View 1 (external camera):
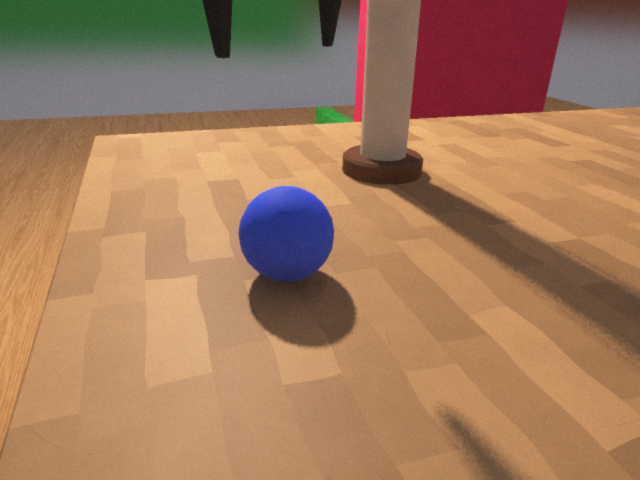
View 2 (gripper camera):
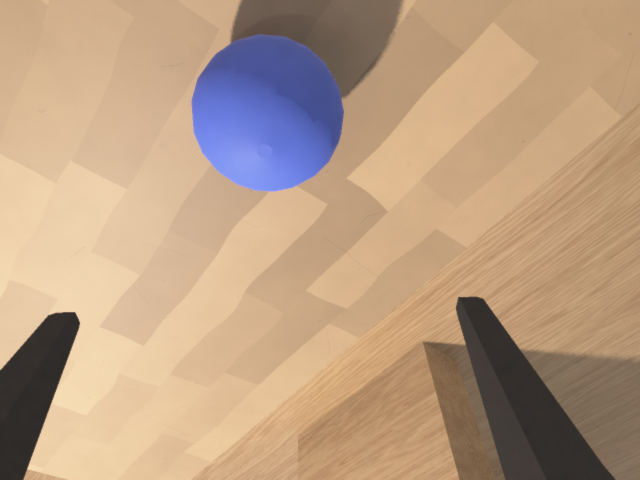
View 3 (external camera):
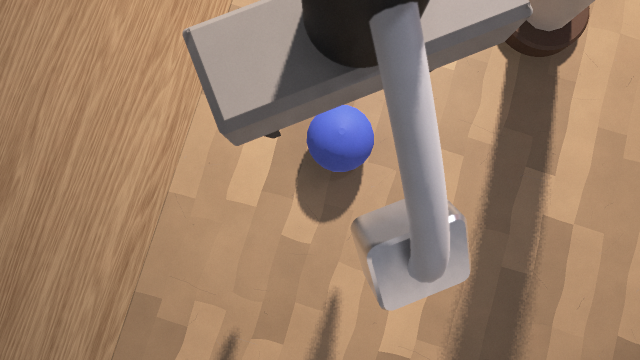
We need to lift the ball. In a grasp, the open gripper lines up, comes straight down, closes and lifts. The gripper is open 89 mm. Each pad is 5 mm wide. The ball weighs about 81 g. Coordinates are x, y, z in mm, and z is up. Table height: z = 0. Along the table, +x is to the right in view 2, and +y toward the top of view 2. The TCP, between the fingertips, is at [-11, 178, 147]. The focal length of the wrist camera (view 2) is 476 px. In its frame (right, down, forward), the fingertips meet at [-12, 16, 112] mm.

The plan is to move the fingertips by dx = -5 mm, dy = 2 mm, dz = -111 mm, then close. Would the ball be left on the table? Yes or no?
No

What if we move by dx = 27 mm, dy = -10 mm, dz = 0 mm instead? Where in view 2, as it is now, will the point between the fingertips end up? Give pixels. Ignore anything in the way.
[381, 334]

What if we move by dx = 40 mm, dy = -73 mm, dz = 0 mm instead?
[403, 460]

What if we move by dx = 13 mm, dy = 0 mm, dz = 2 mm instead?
[324, 313]

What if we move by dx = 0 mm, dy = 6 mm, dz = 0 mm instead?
[267, 291]

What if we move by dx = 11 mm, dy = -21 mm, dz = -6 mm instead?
[315, 348]

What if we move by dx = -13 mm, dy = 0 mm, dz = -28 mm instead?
[227, 239]

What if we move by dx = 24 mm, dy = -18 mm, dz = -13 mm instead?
[362, 319]
